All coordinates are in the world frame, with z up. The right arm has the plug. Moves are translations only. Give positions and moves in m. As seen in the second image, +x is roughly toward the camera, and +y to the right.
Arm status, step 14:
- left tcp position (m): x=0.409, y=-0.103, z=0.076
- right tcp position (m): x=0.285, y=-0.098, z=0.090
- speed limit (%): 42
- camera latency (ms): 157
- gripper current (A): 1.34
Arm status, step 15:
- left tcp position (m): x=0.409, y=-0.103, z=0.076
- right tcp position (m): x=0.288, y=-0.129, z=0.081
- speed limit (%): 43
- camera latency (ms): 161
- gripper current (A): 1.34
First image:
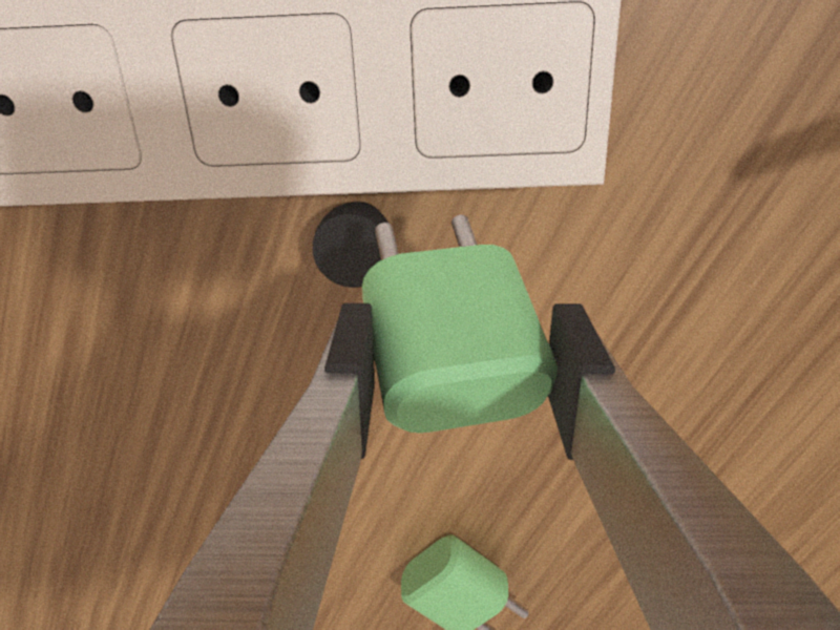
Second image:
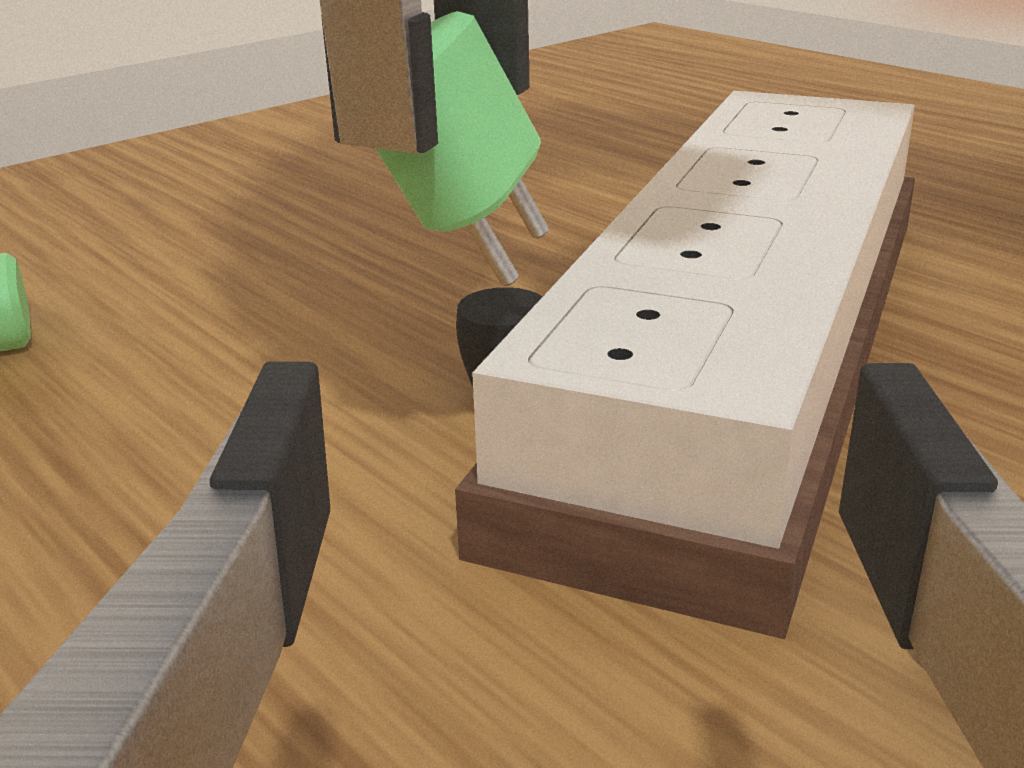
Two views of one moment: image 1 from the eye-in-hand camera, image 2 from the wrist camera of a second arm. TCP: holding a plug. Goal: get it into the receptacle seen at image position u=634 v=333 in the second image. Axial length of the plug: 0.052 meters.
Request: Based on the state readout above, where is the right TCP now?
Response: x=0.288, y=-0.129, z=0.081
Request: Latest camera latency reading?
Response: 161 ms
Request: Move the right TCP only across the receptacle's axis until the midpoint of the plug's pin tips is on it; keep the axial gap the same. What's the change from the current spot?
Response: x=0.029, y=0.022, z=0.000
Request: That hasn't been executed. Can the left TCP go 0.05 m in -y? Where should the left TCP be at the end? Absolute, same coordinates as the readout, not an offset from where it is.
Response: x=0.409, y=-0.153, z=0.076
